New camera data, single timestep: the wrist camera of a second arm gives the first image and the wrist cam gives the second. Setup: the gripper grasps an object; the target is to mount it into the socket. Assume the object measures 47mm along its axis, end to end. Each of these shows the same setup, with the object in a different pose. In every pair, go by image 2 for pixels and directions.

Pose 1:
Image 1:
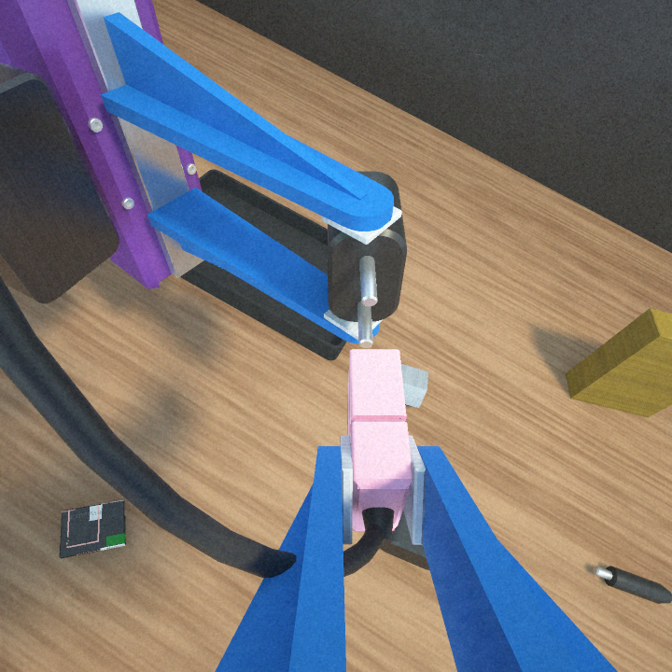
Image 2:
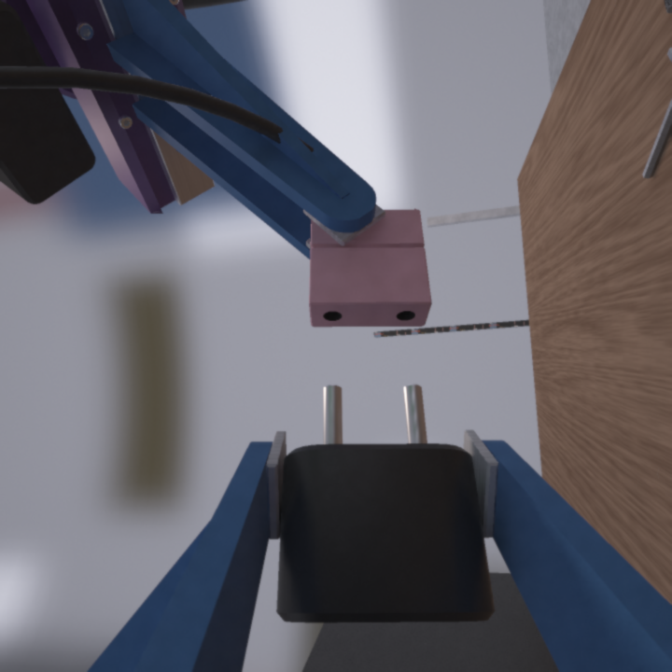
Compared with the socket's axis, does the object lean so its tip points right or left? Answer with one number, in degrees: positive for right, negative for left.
0
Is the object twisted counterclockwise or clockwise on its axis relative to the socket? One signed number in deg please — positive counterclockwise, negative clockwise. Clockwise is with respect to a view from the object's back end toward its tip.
0
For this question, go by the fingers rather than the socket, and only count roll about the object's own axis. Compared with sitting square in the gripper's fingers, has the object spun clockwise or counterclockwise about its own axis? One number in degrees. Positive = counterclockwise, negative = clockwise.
0
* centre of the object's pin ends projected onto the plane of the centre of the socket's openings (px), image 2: [369, 316]
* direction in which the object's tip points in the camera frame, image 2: [-0.01, -0.87, 0.49]
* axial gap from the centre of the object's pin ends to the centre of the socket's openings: 0.0198 m

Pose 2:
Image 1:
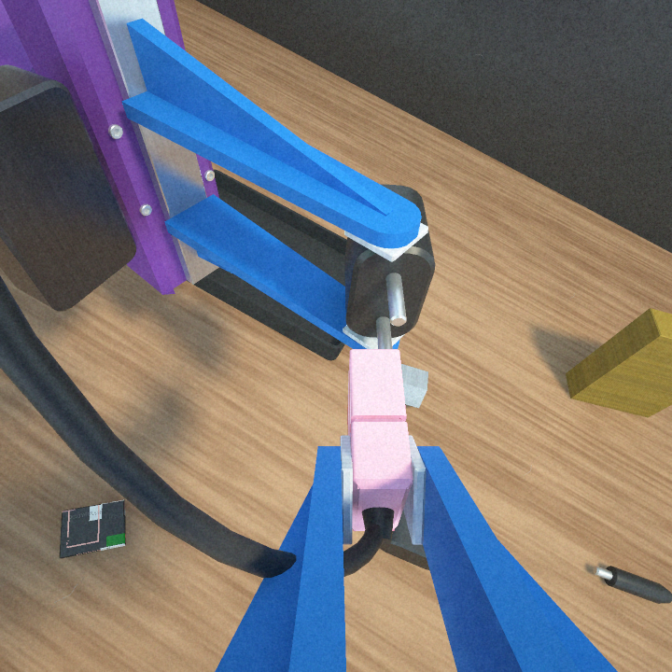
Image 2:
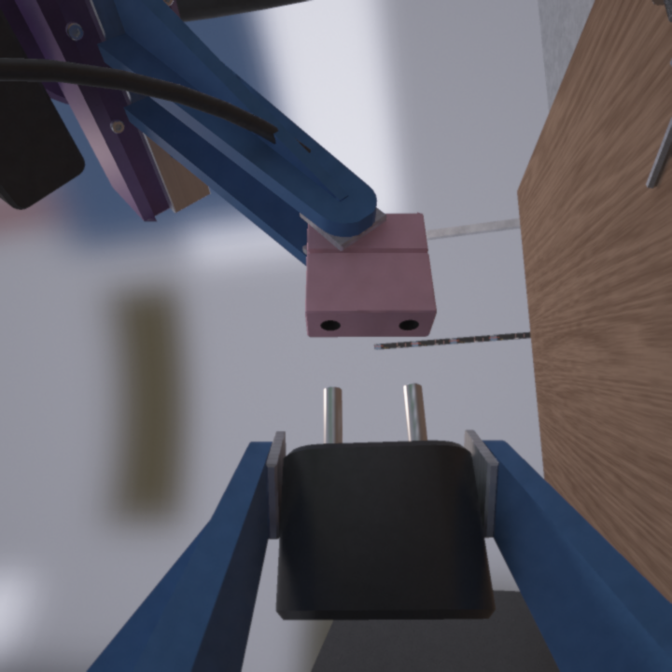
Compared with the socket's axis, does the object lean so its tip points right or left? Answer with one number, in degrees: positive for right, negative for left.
0
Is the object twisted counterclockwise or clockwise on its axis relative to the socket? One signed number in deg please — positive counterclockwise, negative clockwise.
5
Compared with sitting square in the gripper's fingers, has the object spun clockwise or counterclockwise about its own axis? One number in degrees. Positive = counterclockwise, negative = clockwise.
5
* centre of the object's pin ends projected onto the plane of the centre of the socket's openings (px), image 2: [370, 339]
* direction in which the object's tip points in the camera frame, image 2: [-0.01, -0.86, 0.51]
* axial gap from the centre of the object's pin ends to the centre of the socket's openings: 0.0133 m

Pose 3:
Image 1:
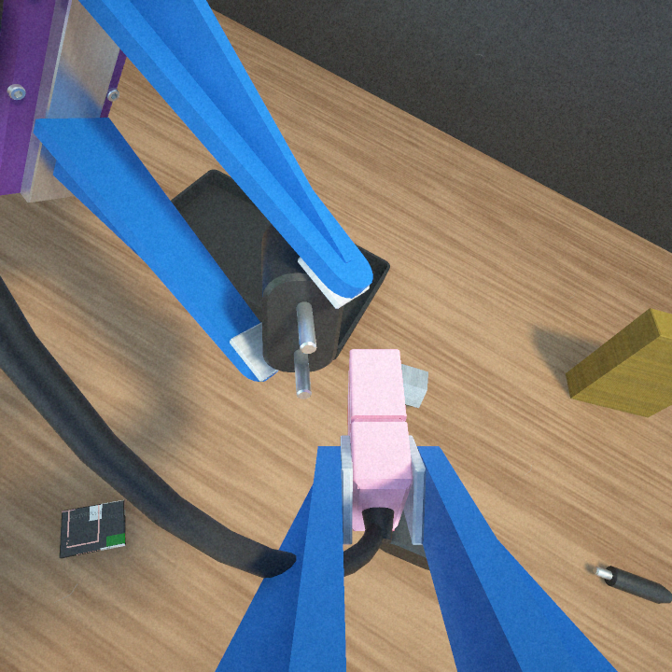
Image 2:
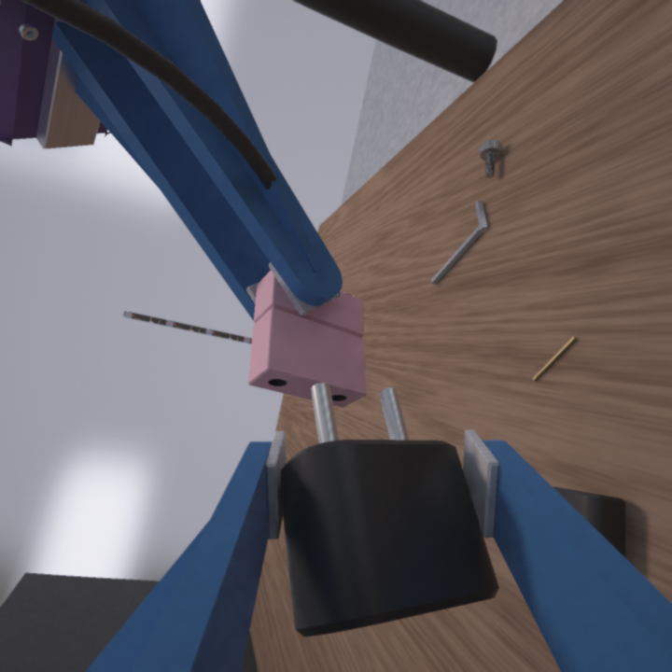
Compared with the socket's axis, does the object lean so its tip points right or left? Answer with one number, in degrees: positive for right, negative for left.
-9
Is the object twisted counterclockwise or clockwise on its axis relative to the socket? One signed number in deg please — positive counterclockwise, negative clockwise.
6
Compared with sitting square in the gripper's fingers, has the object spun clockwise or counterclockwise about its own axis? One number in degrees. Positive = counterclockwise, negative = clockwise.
-28
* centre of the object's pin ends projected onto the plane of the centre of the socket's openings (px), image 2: [354, 370]
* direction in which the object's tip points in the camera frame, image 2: [-0.17, -0.85, 0.50]
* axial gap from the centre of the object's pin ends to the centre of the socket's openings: 0.0047 m

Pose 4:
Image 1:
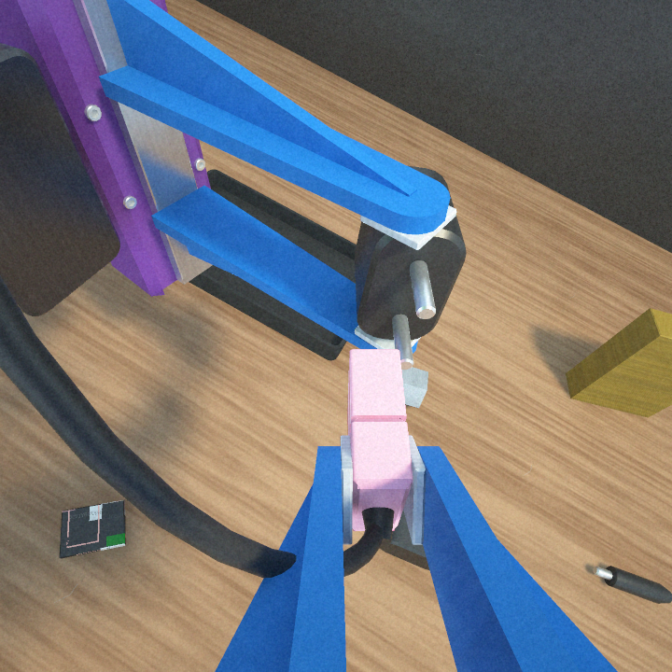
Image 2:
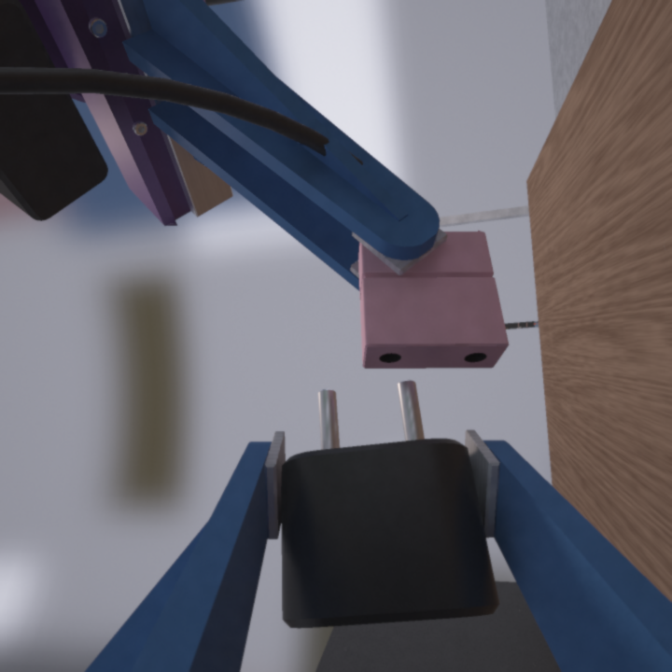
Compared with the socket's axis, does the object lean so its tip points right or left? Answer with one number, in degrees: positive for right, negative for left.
-3
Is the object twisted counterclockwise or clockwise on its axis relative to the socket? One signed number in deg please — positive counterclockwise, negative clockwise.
8
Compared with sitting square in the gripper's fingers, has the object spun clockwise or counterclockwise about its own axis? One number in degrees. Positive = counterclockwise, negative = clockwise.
8
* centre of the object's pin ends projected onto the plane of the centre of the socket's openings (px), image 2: [365, 376]
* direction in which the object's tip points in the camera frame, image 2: [-0.07, -0.87, 0.48]
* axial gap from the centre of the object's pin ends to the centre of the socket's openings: 0.0027 m
